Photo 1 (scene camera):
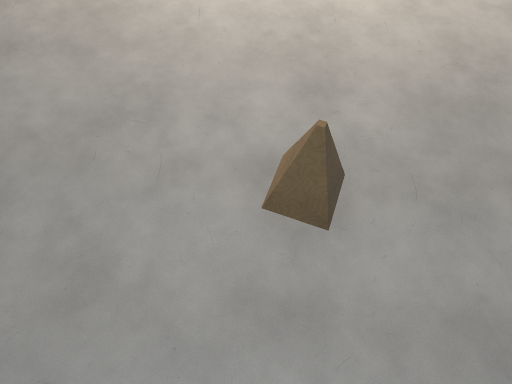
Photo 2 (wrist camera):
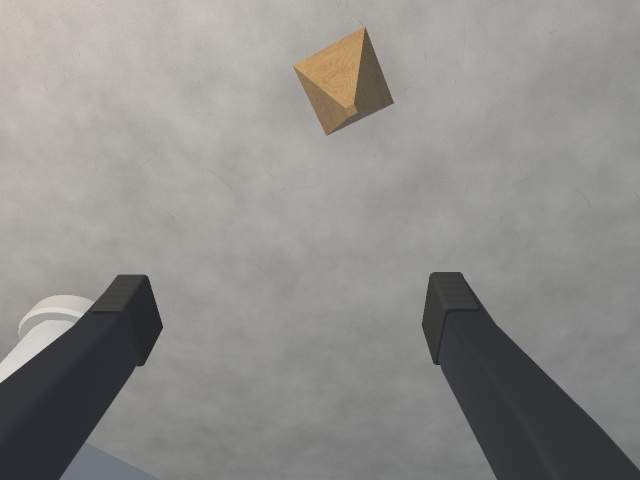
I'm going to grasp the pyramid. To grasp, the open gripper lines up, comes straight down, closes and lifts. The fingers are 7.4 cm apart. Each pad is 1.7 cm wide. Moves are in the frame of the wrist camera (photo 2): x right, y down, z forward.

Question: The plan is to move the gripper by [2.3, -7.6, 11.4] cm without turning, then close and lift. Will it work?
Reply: No

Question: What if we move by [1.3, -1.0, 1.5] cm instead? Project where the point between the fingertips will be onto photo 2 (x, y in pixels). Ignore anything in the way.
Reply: [336, 263]
